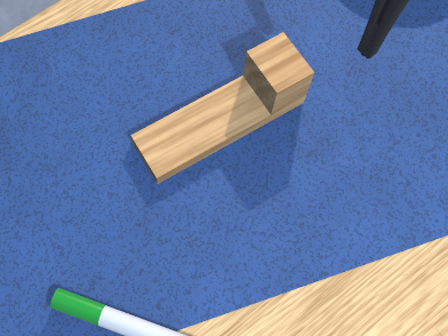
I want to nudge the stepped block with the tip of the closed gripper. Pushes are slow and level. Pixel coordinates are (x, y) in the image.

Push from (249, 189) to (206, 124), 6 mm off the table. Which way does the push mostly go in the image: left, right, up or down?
up

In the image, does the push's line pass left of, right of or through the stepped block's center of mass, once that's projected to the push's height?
Left of it

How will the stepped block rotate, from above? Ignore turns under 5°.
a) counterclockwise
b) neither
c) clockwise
c
